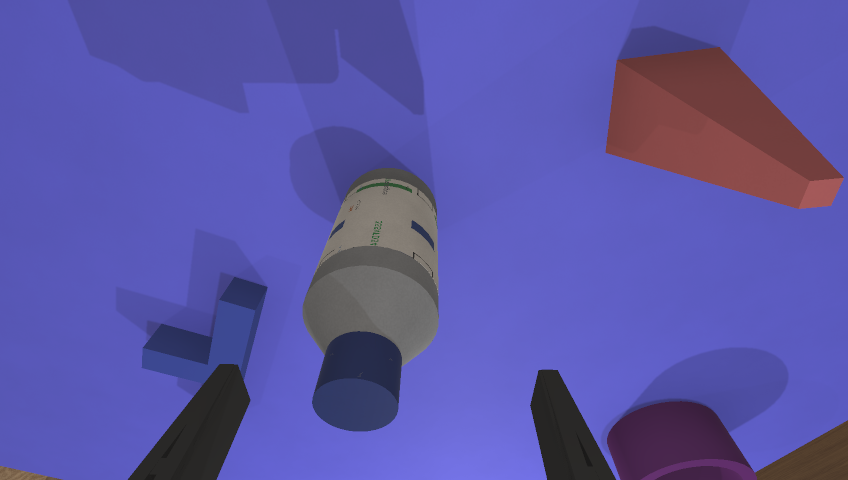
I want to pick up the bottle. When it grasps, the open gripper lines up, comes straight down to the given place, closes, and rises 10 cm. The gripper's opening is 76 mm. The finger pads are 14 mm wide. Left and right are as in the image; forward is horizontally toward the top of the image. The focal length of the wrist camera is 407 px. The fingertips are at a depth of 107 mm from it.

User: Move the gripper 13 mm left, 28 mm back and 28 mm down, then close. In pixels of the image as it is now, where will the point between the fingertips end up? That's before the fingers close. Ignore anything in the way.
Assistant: (362, 368)

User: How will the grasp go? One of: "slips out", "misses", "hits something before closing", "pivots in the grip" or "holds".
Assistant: holds

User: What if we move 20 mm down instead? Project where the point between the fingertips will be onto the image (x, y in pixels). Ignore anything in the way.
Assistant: (394, 330)

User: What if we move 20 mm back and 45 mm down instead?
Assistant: (401, 319)

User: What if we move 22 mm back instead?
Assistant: (392, 434)

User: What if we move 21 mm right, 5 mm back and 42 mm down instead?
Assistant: (459, 295)

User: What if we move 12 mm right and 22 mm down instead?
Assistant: (435, 325)

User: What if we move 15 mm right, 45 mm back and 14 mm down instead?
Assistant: (442, 435)

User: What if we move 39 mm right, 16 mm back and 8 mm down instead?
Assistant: (523, 398)
